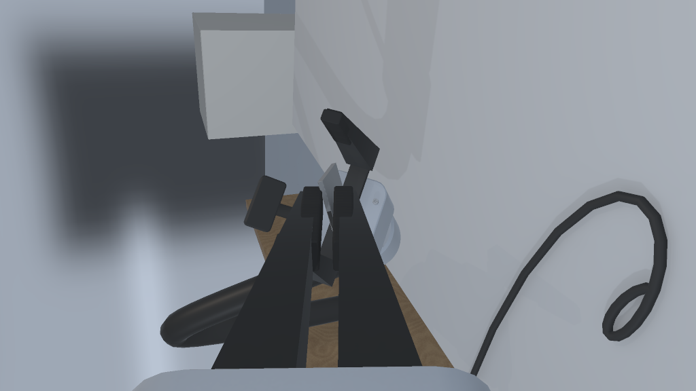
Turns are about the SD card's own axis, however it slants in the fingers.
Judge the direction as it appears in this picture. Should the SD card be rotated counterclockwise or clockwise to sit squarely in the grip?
clockwise
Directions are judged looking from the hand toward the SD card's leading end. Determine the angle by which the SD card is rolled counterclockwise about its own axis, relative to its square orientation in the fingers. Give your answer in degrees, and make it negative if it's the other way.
+15
